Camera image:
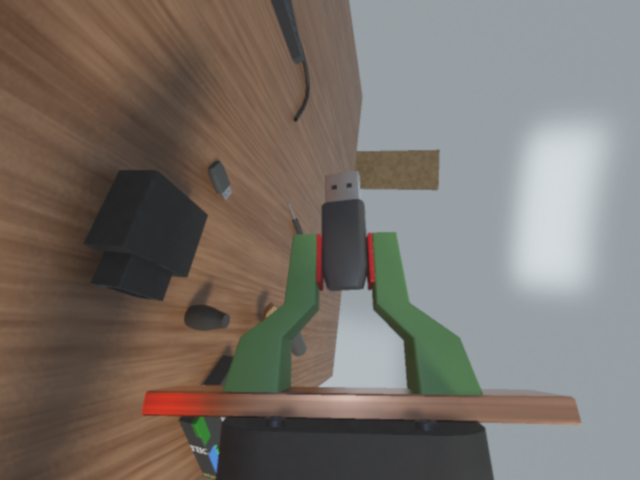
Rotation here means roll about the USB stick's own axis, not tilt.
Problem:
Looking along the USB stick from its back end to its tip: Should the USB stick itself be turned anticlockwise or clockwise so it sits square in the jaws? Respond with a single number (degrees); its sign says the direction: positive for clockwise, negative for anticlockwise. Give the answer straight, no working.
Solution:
9.7
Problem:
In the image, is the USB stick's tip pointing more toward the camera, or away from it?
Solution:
Away
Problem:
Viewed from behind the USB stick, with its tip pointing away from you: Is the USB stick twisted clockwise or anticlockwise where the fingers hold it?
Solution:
Anticlockwise
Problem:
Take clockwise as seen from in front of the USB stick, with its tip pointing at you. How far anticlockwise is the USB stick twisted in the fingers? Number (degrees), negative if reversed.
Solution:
-9.7
